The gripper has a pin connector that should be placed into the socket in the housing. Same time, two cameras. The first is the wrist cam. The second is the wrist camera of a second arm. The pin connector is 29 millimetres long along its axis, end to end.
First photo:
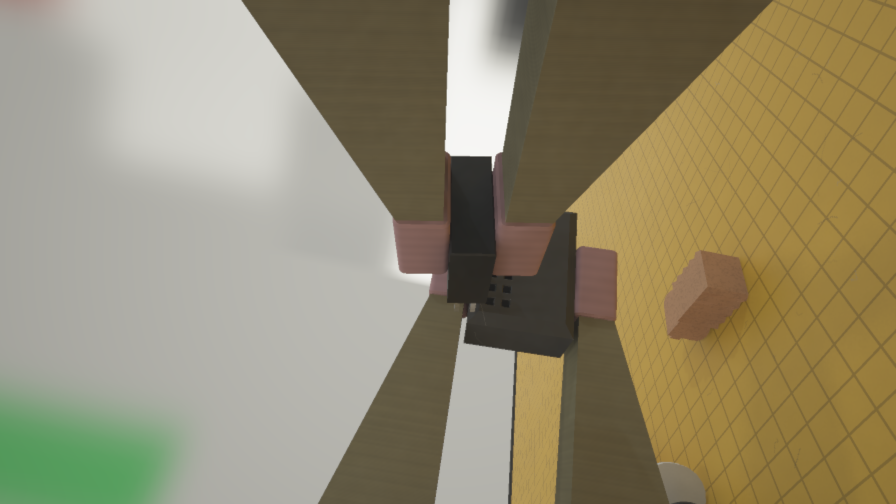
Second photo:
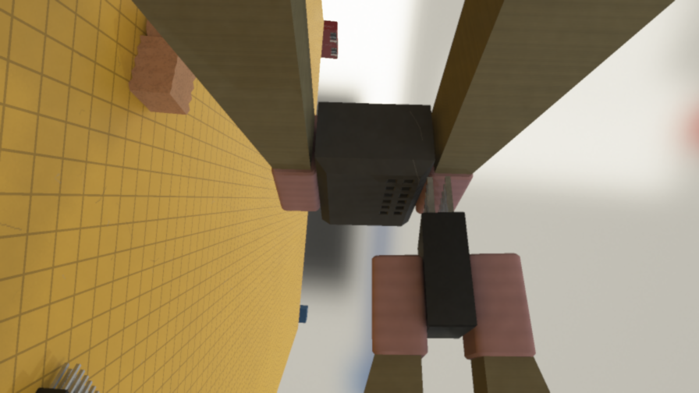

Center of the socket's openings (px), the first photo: [501, 267]
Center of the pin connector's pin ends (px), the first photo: [463, 274]
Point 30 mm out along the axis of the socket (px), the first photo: [520, 191]
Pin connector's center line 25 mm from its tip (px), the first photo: [470, 213]
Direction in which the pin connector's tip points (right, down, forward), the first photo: [-0.02, 0.49, 0.87]
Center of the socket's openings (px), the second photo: [395, 198]
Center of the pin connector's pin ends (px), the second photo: [435, 195]
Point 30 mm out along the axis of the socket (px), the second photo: [399, 337]
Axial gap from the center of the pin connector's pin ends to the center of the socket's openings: 0.1 cm
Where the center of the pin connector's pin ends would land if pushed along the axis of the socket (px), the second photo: [435, 193]
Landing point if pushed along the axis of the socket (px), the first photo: [463, 275]
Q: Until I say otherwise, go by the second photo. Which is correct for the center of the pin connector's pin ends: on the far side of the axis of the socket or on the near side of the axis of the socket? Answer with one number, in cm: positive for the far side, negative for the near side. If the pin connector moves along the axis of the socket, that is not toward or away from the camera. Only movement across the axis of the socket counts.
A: -0.2
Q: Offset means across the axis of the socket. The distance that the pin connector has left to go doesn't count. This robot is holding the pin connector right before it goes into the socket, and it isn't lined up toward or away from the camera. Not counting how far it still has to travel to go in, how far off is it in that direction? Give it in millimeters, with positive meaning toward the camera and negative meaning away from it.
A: +2 mm
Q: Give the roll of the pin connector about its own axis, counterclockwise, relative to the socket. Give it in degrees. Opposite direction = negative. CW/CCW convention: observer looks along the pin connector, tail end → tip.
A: 8.3
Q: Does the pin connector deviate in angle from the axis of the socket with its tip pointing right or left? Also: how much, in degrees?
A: 0.0°
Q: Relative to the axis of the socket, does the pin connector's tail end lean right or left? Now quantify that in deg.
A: 0.0°
